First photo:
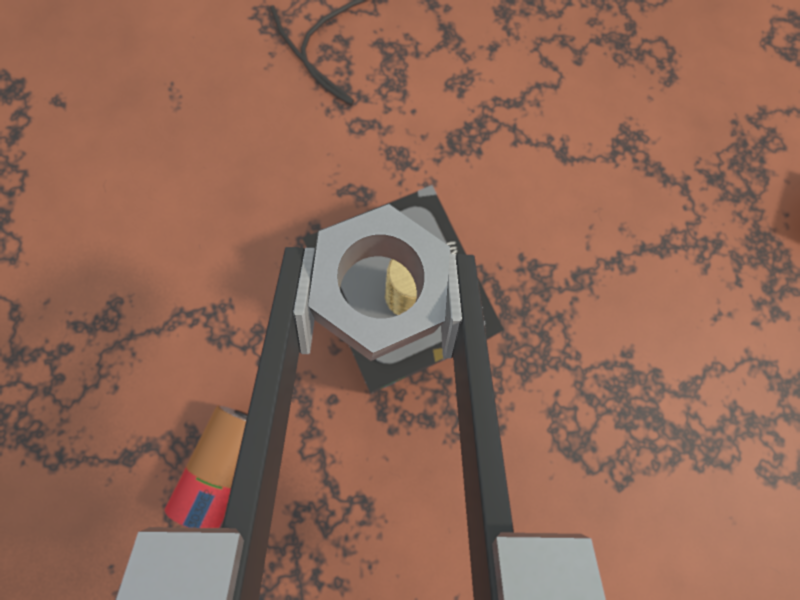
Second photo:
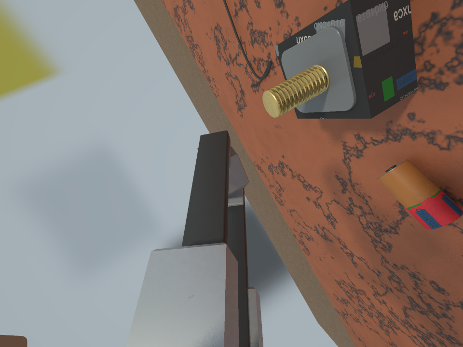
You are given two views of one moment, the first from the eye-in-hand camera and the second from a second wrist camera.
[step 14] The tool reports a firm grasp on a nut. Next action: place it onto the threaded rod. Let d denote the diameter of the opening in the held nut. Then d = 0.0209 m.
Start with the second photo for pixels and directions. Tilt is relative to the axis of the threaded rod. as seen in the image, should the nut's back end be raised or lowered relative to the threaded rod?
it should be lowered.
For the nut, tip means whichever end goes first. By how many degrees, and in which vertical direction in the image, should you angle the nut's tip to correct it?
2.5° up
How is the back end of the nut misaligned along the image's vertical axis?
Tilted up
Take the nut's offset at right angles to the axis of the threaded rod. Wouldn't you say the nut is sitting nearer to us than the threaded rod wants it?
Yes
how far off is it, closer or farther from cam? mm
closer, 5.3 mm
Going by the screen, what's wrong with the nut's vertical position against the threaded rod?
It's low
